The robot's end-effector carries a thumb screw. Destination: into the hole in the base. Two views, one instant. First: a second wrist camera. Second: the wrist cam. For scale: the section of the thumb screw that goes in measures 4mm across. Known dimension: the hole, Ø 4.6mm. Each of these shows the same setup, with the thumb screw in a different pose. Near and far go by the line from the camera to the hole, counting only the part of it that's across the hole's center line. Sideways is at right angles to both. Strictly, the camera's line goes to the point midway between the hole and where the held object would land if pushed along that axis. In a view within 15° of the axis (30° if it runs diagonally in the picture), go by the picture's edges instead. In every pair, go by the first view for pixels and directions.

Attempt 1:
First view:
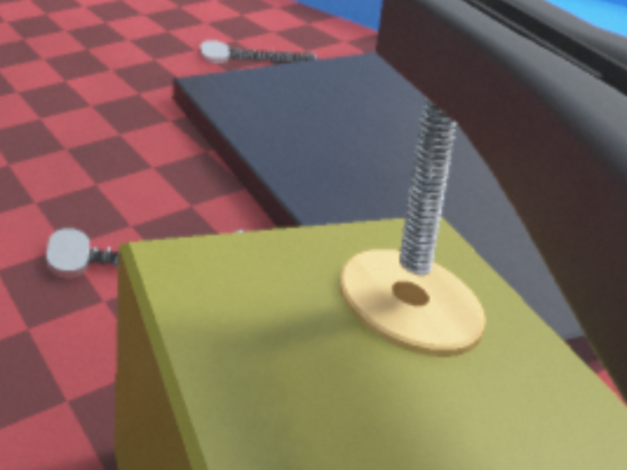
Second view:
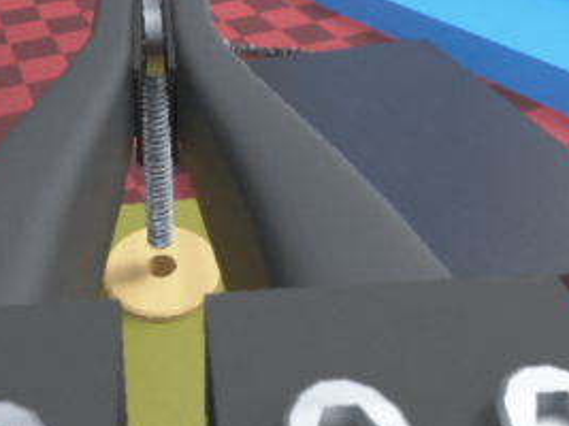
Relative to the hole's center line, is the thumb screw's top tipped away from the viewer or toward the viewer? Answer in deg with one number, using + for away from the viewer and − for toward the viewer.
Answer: 0.0
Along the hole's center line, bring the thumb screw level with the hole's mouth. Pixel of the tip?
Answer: (410, 293)

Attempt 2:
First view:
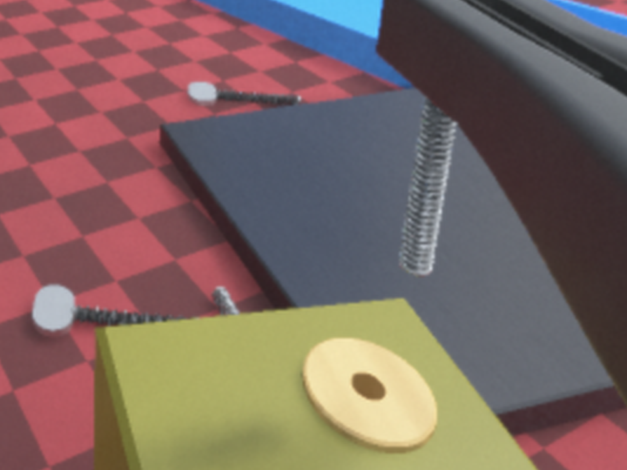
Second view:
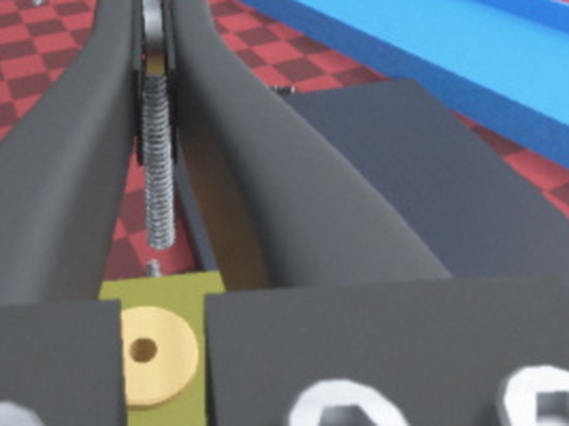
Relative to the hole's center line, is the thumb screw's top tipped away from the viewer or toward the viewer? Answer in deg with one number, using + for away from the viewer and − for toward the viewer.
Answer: 0.0
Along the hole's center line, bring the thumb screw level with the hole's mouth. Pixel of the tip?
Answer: (394, 390)

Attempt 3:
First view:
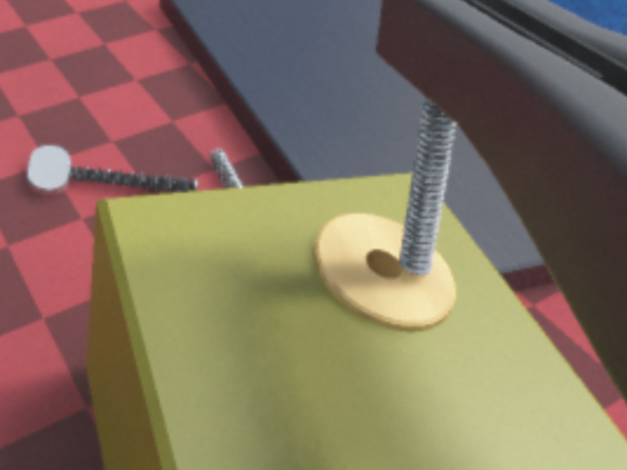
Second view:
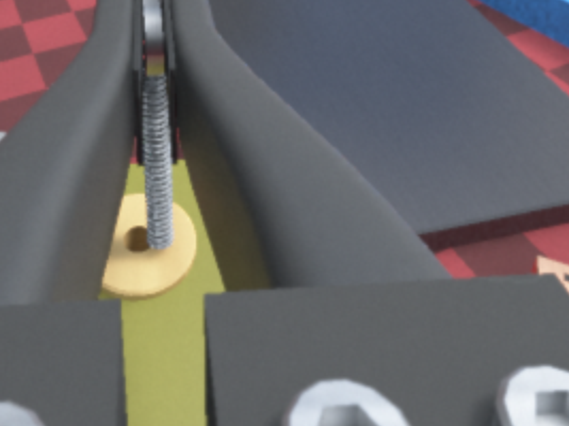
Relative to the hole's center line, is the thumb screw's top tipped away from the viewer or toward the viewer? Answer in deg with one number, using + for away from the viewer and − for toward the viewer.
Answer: 8.2
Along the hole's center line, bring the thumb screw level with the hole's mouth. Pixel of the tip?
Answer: (412, 271)

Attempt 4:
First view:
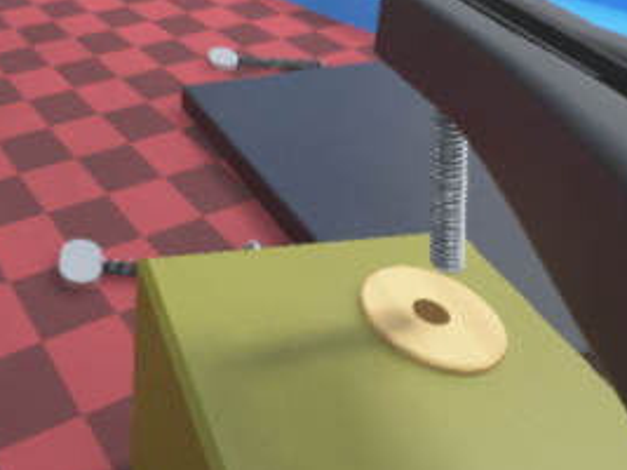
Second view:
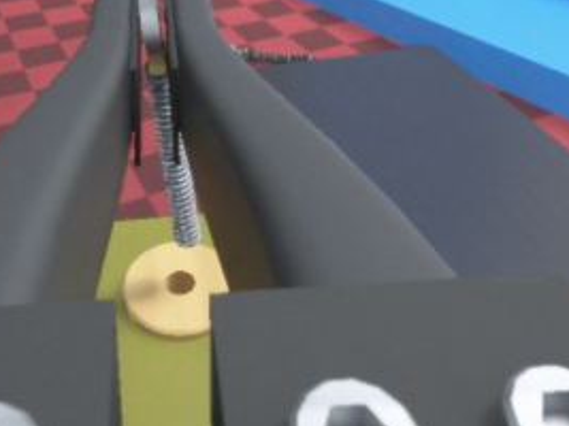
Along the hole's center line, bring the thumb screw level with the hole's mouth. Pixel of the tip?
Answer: (438, 308)

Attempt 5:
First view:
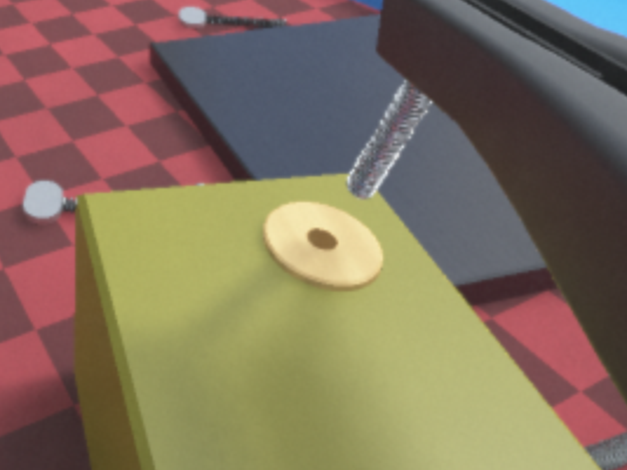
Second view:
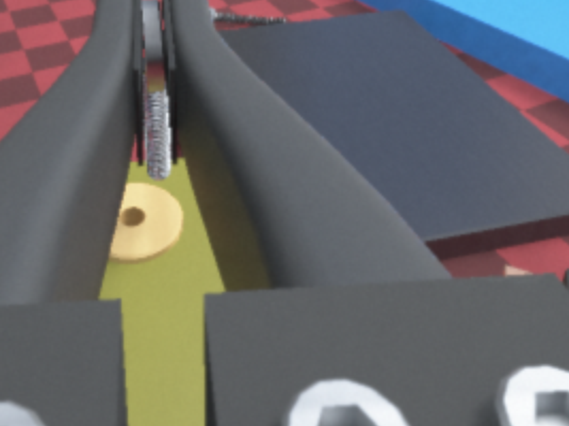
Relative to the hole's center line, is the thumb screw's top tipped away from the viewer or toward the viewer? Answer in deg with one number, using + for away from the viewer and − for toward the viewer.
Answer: -18.7
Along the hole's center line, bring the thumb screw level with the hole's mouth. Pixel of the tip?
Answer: (350, 236)

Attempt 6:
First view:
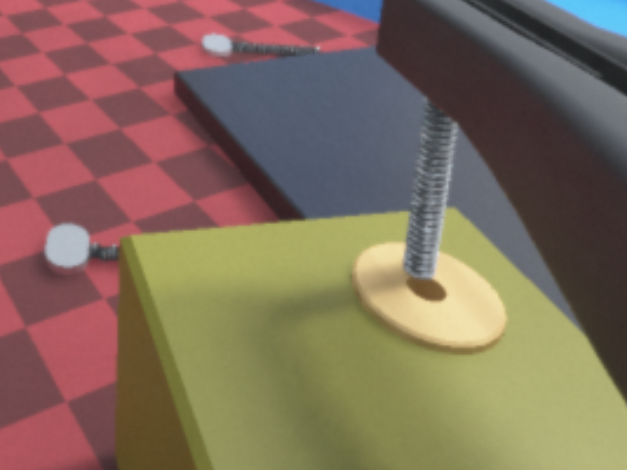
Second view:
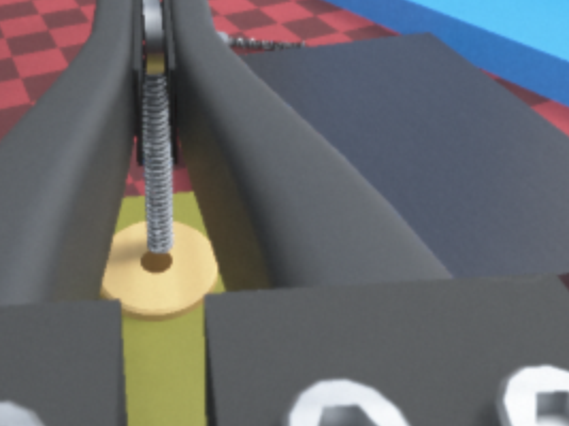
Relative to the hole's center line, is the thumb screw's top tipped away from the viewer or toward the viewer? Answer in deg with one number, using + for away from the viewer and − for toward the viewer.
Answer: 1.3
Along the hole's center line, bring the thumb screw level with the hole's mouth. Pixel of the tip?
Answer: (418, 271)
